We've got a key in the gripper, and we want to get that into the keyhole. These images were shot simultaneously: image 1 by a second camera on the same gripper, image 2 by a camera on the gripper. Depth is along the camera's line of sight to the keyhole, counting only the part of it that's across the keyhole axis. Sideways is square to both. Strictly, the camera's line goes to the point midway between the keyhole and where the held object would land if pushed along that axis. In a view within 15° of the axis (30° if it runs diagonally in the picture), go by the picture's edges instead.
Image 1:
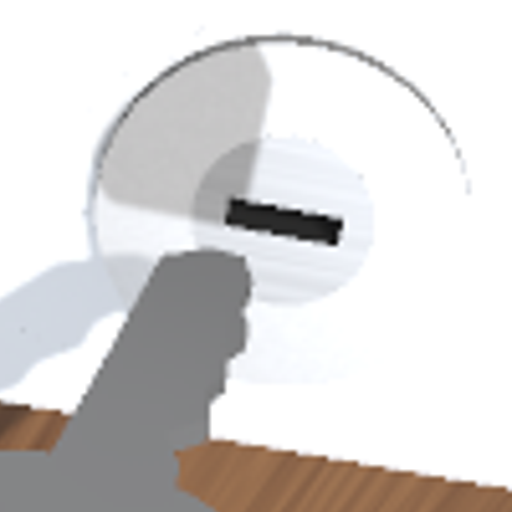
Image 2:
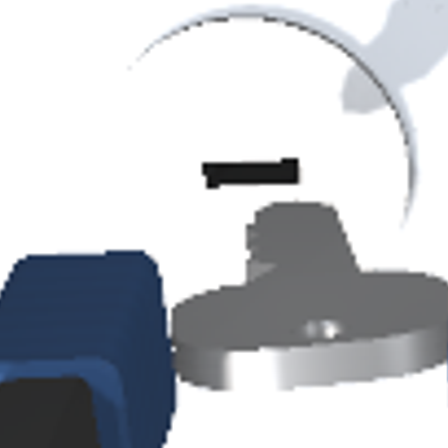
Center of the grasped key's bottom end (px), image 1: (225, 263)
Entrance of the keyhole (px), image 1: (284, 222)
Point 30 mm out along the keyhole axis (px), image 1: (270, 406)
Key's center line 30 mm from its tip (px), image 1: (115, 478)
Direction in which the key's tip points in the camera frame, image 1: [0.15, -0.57, 0.81]
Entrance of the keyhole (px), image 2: (251, 173)
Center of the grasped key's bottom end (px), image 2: (284, 212)
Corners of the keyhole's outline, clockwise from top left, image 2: (201, 163), (299, 158), (301, 183), (204, 188)
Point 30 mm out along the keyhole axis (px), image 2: (204, 274)
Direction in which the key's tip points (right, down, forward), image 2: [-0.24, -0.23, 0.94]
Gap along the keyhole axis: 11 mm
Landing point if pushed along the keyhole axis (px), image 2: (297, 179)
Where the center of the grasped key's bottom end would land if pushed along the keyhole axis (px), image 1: (232, 202)

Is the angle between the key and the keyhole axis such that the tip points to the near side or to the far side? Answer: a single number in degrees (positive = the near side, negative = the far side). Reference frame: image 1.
4

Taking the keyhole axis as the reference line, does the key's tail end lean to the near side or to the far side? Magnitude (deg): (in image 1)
Far side, 4 degrees
